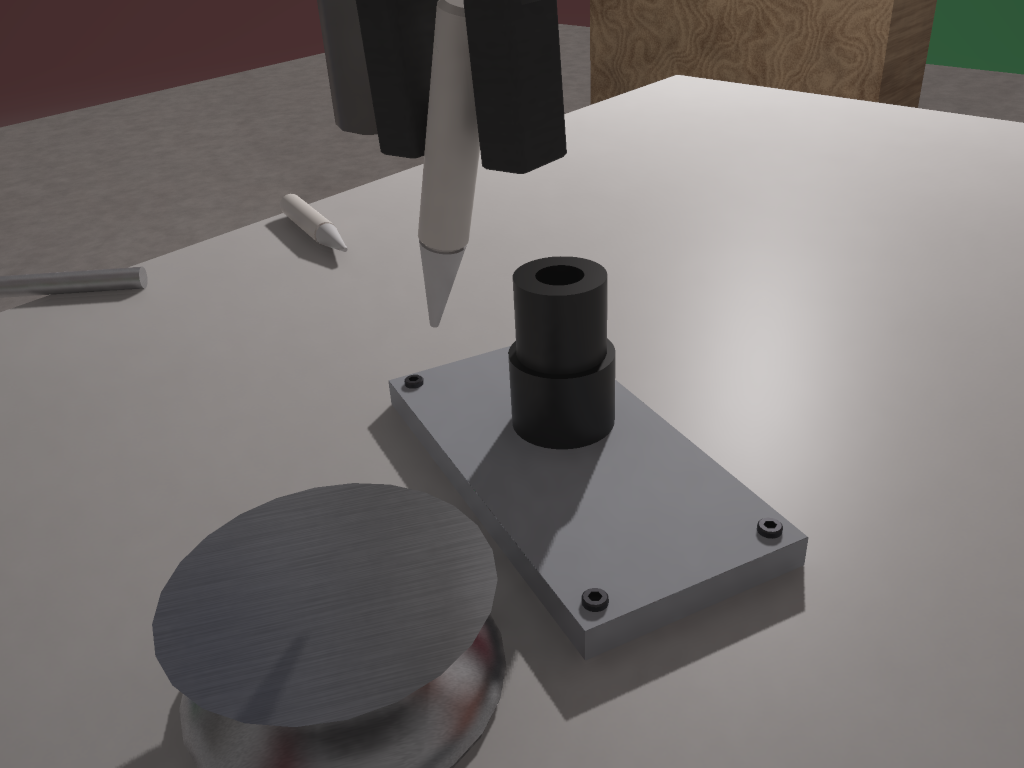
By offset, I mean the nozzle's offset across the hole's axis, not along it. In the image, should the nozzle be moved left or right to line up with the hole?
Right
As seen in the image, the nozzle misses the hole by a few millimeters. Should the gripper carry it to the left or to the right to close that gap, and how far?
To the right, 27.1 mm
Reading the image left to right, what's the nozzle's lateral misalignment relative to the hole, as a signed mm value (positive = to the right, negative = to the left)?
-27.1 mm
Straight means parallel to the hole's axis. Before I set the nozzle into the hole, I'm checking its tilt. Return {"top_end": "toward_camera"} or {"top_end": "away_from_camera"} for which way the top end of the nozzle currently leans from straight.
{"top_end": "toward_camera"}
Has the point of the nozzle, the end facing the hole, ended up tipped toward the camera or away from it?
Away from it
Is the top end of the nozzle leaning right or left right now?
Right
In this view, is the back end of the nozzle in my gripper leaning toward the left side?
No
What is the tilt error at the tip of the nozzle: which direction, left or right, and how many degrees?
Left, 10°
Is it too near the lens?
Yes
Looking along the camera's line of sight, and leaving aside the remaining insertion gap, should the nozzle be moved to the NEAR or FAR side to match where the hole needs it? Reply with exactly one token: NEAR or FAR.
FAR
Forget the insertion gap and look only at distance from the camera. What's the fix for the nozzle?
Move it away from the camera.
